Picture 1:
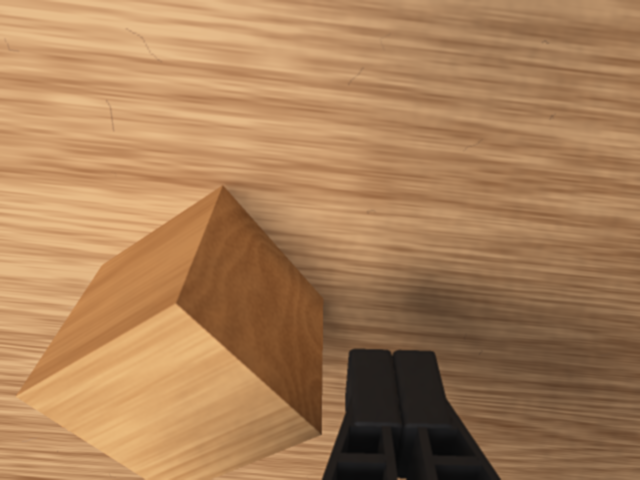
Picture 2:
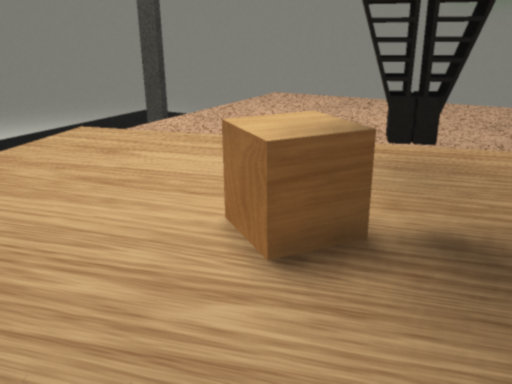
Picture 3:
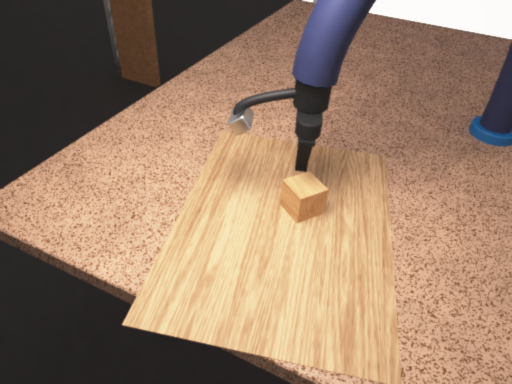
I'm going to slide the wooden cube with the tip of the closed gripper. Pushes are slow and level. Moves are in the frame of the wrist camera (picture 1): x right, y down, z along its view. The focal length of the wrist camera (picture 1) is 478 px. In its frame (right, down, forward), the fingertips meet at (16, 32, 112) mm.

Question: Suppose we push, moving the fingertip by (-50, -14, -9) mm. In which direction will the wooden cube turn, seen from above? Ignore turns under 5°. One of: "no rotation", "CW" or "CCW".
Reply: CCW

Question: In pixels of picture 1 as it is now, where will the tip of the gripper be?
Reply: (162, 321)

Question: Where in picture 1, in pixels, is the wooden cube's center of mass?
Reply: (197, 338)

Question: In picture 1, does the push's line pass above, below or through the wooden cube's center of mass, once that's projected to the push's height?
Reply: Above it

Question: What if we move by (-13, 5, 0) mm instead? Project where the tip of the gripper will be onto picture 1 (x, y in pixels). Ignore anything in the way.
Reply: (333, 398)
